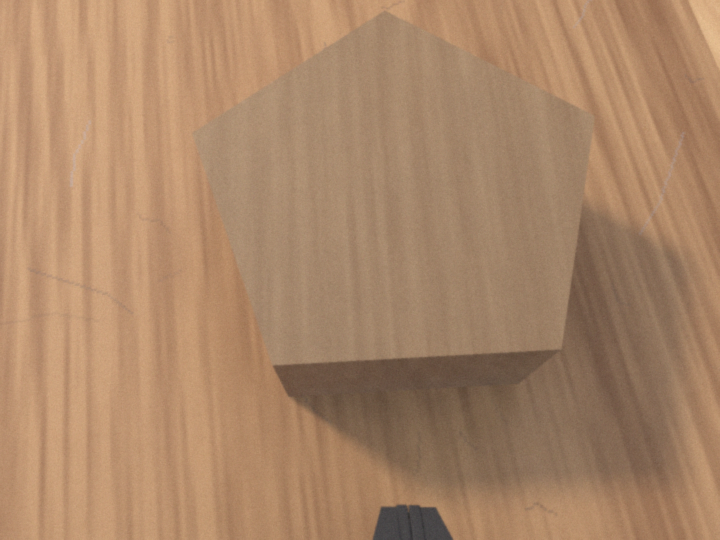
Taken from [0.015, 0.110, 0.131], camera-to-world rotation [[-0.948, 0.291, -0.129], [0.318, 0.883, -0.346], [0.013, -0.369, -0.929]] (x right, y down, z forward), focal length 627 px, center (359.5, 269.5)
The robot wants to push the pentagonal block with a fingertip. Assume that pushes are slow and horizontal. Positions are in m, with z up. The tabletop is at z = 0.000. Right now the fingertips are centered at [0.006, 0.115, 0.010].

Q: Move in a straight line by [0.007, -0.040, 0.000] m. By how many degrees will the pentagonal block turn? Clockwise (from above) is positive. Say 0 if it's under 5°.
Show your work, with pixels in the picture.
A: The push goes from [406, 531] to [305, 339].
In the picture, it goes mostly up.
The center of mass is at [396, 216]. Projected to the push's height, it's at [394, 226].
The push's line passes left of the center of mass.
Pushing up, left of the center of mass, turns it clockwise.
Answer: 15
